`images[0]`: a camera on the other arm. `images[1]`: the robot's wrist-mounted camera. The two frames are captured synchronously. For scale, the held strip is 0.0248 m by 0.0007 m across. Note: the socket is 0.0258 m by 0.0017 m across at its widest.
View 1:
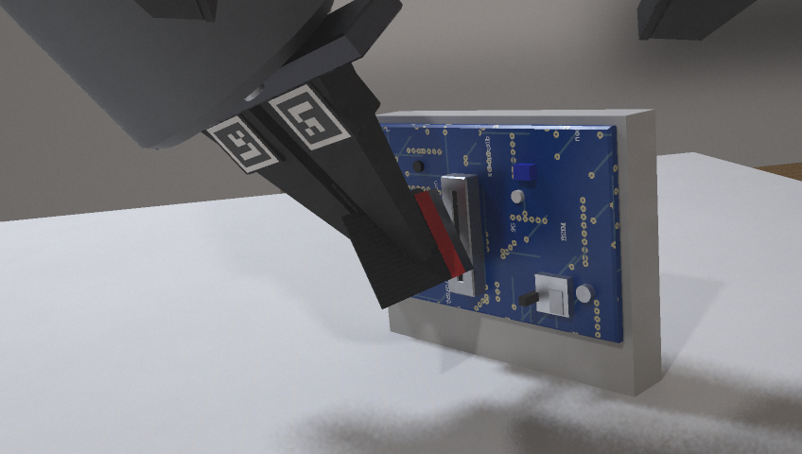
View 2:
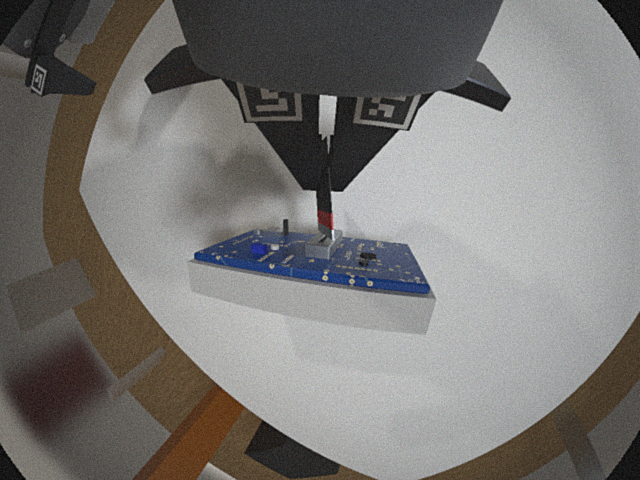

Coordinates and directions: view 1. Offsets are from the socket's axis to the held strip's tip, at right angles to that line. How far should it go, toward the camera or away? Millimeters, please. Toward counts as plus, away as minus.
-1 mm
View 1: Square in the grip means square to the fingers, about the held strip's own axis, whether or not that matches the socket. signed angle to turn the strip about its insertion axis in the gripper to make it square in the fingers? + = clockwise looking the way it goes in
+13°
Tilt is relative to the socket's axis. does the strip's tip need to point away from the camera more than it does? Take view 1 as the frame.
no
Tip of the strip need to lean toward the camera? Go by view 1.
Yes
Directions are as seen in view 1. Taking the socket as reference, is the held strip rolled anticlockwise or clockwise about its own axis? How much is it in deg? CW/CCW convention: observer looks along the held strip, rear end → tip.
Anticlockwise, 26 degrees
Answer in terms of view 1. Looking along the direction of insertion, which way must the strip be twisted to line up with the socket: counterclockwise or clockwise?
clockwise
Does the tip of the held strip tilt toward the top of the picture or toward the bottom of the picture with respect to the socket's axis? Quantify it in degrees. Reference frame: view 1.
Up, 2 degrees
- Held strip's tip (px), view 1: [454, 228]
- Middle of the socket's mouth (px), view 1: [456, 236]
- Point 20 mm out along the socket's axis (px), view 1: [405, 253]
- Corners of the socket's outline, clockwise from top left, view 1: [451, 191], [455, 191], [462, 281], [457, 280]
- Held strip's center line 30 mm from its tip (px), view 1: [384, 254]
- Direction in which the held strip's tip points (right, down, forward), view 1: [0.63, -0.22, 0.74]
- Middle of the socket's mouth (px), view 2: [326, 235]
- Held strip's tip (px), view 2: [325, 234]
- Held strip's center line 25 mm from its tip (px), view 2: [321, 175]
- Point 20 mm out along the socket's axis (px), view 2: [329, 189]
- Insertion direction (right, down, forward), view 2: [-0.05, 0.97, 0.26]
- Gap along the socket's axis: 1 mm
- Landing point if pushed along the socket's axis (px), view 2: [325, 236]
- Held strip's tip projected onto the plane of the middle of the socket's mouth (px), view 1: [456, 227]
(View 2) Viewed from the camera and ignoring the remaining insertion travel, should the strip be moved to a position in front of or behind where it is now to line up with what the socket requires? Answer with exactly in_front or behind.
behind
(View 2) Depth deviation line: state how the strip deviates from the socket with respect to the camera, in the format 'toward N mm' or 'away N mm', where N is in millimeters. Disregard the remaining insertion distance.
toward 3 mm
